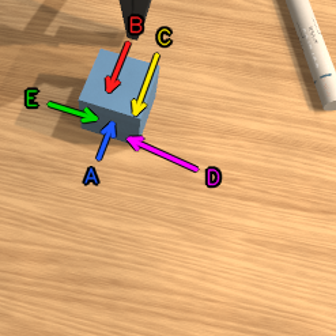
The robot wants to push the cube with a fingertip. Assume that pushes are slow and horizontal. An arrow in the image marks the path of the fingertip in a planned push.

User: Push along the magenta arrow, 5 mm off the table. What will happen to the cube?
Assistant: It slides, and turns clockwise by about 10° (seen from above).
